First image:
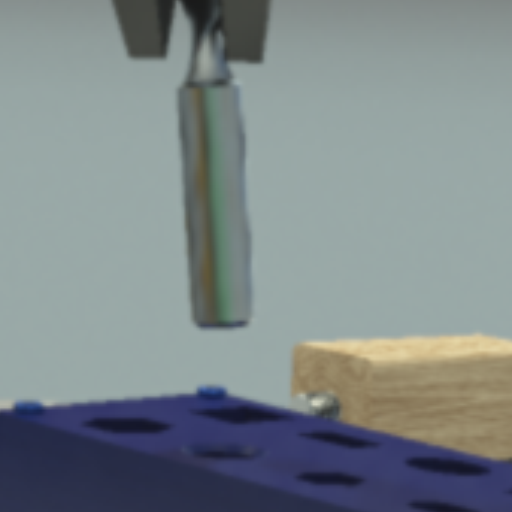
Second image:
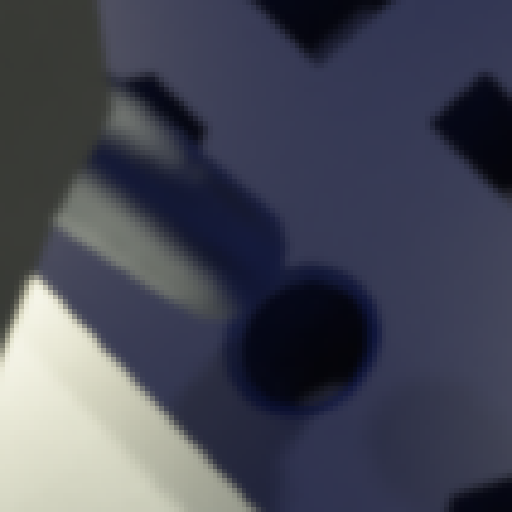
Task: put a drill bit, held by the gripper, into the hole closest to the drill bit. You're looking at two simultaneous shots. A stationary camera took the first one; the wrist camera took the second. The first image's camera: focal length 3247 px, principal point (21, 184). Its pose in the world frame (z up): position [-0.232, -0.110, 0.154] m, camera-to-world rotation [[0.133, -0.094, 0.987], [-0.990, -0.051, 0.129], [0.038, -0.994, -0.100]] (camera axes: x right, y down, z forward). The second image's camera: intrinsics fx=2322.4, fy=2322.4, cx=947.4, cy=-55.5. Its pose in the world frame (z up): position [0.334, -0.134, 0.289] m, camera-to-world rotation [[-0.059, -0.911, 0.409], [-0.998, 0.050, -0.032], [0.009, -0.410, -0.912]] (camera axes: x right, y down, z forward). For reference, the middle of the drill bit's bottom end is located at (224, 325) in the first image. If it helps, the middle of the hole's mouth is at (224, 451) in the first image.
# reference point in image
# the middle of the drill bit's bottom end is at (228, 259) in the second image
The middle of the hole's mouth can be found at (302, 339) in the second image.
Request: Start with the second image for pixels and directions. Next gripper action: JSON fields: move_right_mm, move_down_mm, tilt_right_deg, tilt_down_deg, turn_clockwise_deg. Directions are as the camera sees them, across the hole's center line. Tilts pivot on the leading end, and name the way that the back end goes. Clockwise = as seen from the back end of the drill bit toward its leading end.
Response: {"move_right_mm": 1.5, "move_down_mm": 1.7, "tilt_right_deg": 6, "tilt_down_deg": 0, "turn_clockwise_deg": 0}
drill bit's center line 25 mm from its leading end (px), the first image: (216, 199)
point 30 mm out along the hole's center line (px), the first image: (231, 301)
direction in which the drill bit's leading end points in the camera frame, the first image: [0.07, 0.99, 0.08]
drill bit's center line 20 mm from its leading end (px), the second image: (146, 197)
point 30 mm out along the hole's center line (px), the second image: (227, 261)
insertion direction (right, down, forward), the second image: [-0.01, 0.41, 0.91]
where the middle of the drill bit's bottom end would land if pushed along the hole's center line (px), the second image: (290, 324)
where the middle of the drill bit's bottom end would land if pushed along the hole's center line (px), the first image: (218, 449)

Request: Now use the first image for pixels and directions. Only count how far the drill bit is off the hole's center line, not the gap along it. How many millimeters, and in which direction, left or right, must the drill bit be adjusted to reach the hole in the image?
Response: 1.2 mm, right

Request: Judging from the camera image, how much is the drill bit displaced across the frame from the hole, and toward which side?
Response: 1.2 mm toward the left
